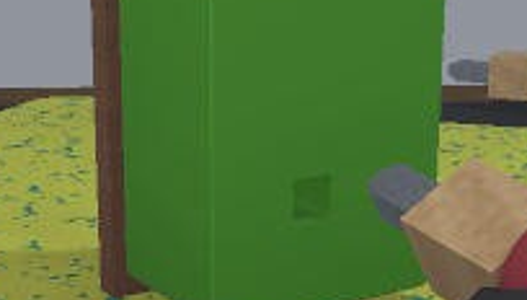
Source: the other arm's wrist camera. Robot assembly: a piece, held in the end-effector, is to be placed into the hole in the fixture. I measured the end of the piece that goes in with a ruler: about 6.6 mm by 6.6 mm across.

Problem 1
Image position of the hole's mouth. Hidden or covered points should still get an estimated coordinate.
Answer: (312, 199)
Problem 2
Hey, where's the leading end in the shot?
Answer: (378, 183)
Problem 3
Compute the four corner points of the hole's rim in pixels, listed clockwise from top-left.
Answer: (293, 179), (331, 173), (330, 218), (292, 225)
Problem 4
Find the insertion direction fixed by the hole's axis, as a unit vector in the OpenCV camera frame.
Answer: [-0.55, -0.23, 0.80]
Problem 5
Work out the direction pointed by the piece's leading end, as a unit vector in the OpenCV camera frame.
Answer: [-0.55, -0.36, 0.75]
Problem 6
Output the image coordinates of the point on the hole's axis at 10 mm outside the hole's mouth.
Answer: (349, 214)
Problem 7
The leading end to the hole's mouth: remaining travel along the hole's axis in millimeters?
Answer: 16.1 mm
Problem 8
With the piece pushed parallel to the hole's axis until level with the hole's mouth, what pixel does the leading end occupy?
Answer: (315, 162)
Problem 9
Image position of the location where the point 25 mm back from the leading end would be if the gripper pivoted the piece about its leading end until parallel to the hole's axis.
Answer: (496, 224)
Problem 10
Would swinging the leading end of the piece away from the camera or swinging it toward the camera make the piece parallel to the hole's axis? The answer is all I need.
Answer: Away
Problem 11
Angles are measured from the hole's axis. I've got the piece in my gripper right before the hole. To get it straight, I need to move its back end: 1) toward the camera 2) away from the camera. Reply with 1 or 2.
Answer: 1
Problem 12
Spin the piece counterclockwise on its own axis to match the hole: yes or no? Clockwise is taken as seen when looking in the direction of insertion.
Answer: No
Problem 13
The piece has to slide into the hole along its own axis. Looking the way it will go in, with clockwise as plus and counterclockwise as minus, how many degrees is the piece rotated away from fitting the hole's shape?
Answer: -32°
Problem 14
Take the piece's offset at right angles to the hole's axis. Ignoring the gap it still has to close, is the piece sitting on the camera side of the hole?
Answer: Yes
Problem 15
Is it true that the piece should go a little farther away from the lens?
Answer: Yes
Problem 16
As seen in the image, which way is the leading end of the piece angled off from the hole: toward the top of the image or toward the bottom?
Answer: top
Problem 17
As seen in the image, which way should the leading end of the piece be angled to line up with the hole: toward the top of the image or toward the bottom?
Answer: bottom
